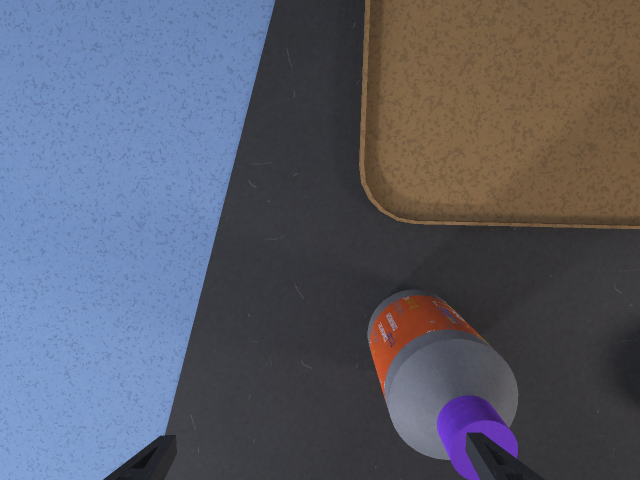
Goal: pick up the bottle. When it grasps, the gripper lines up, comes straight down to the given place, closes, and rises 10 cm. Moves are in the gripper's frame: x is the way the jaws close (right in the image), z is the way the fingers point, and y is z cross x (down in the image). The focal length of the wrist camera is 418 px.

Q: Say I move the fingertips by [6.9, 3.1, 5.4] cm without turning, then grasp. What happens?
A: It's held firmly, and lifts cleanly.

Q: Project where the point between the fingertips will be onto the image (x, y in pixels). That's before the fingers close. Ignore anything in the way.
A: [469, 431]
